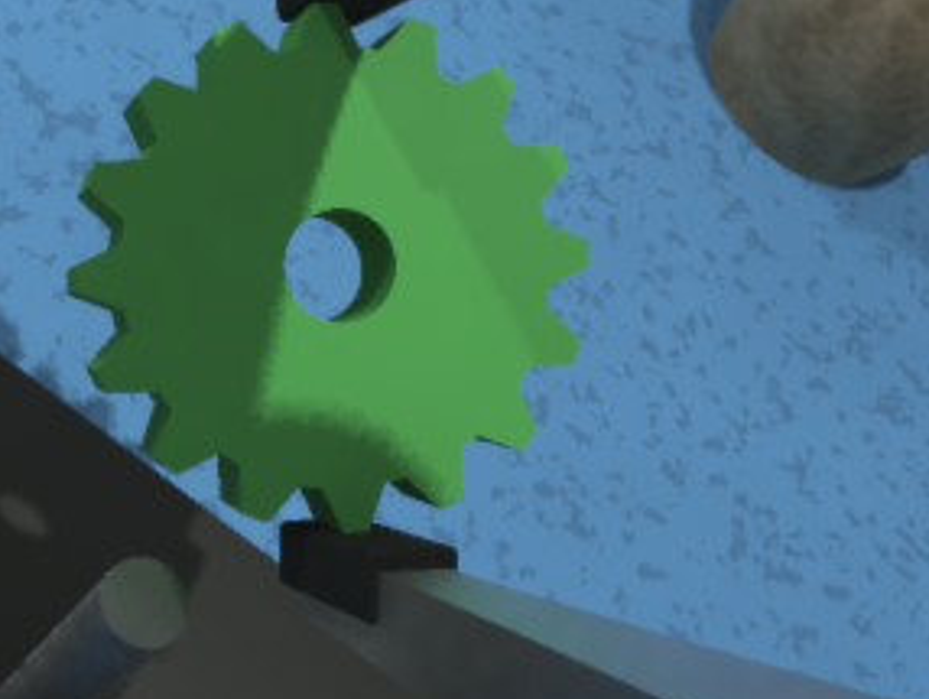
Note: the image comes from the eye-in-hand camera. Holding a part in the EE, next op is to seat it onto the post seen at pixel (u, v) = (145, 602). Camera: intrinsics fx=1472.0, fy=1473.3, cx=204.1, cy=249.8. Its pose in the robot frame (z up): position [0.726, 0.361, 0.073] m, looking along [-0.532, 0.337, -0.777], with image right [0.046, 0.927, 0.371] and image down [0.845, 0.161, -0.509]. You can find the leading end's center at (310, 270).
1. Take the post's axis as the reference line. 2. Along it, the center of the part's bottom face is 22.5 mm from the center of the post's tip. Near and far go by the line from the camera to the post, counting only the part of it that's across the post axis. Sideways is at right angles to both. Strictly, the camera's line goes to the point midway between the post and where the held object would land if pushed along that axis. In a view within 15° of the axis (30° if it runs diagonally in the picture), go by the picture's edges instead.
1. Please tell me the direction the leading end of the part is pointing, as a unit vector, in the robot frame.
[-0.49, 0.19, -0.85]

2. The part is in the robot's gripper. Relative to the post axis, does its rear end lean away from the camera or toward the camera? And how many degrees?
toward, 30 degrees

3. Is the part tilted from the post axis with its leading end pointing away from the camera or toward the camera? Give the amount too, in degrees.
away, 30 degrees

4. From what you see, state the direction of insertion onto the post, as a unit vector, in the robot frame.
[0.00, 0.00, -1.00]

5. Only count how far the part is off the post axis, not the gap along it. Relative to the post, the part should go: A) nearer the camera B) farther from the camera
A

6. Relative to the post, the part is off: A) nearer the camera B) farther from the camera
B
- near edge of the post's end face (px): (116, 634)
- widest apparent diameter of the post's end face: 95 px
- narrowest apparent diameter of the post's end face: 84 px
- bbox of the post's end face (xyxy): [100, 557, 188, 648]
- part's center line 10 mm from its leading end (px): (335, 266)
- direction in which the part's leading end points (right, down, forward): [-0.17, 0.05, 0.98]
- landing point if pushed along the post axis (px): (223, 371)
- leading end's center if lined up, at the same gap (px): (233, 518)
